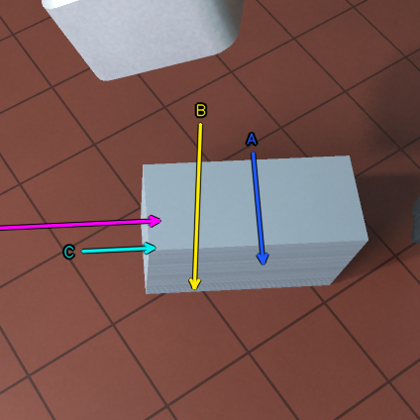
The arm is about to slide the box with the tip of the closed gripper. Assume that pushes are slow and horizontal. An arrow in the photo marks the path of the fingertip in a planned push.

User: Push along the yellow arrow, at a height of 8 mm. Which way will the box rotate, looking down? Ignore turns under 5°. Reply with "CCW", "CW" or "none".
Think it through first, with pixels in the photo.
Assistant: The push goes from (200, 124) to (194, 287).
In the photo, it goes mostly down.
The center of mass is at (242, 228). Projected to the push's height, it's at (236, 241).
The push's line passes left of the center of mass.
Pushing down, left of the center of mass, turns it counterclockwise.
Answer: CCW
